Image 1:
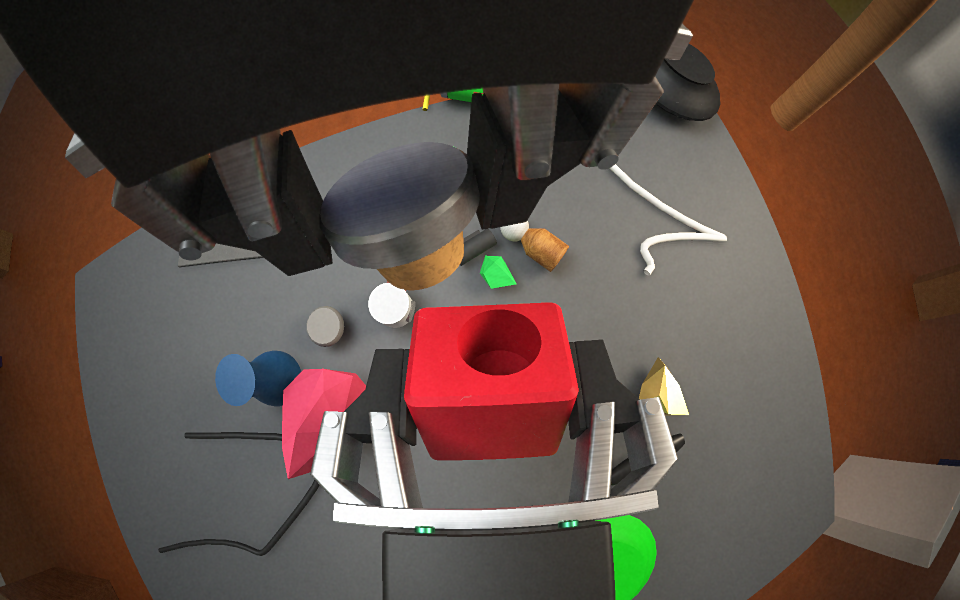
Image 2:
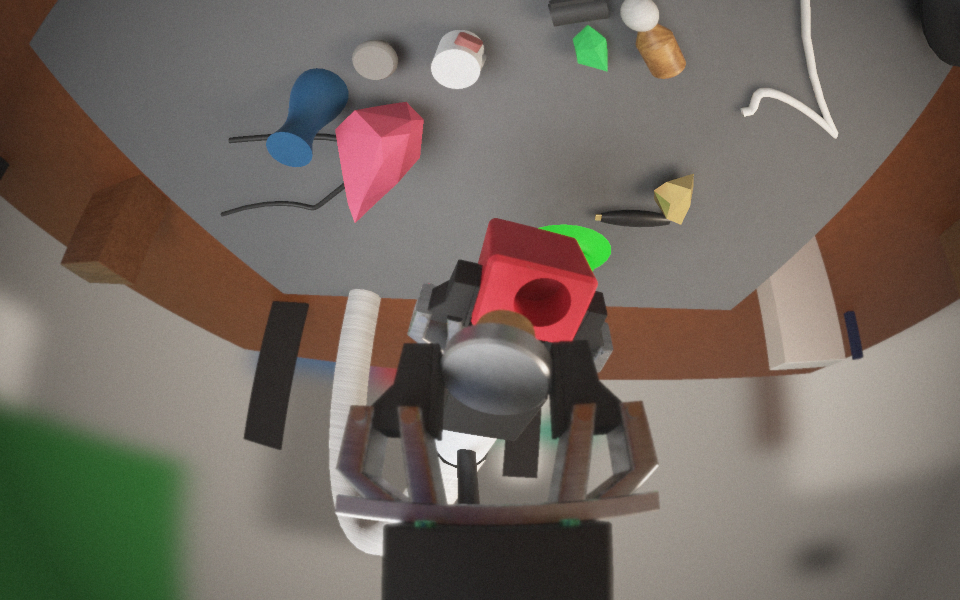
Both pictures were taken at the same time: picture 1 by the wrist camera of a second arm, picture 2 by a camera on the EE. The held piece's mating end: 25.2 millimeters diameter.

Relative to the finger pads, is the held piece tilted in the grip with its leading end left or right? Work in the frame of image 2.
right
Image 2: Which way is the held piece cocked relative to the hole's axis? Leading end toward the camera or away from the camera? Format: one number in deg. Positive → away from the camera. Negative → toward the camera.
-3
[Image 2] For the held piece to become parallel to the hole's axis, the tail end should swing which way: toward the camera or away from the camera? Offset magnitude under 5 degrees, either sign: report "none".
none
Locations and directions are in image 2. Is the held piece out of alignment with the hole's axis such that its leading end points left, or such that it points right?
right
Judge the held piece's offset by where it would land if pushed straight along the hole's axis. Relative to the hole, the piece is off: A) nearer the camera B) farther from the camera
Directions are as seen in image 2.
A
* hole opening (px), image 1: (499, 340)
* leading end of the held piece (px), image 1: (422, 257)
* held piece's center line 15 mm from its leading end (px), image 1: (402, 211)
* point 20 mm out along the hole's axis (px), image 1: (498, 292)
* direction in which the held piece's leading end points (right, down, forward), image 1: [0.19, 0.61, 0.77]
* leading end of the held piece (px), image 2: (505, 333)
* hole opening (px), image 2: (542, 303)
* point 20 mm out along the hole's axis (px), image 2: (548, 331)
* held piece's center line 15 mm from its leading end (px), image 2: (498, 364)
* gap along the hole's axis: 30.8 mm
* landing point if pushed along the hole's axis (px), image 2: (502, 288)
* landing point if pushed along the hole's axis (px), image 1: (437, 335)
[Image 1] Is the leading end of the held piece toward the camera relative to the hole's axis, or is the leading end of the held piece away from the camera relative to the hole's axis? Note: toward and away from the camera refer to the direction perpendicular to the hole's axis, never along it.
away
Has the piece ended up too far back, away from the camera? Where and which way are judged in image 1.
Yes
